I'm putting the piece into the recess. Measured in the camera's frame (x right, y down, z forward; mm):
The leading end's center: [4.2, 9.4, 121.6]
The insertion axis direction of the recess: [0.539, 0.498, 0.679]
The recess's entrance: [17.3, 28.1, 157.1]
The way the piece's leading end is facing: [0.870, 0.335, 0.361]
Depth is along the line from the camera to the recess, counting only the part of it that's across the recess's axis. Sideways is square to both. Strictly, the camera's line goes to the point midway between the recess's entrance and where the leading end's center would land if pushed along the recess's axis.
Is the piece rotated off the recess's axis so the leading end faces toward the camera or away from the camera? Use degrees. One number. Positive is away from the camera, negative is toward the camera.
-22
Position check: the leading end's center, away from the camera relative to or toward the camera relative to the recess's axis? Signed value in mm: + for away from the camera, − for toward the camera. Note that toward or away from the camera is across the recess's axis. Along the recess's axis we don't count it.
-11
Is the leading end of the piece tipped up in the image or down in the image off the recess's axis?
Up
